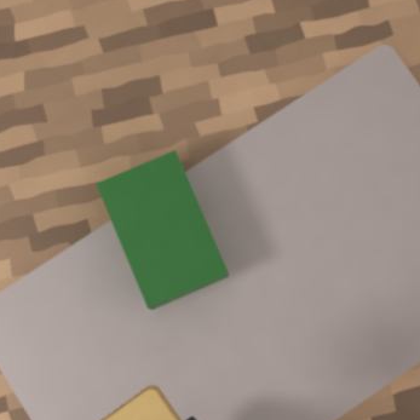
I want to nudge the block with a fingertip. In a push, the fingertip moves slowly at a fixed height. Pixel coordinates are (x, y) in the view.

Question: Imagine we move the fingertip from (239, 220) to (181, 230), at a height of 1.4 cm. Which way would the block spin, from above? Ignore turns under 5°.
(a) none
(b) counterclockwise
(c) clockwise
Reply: a
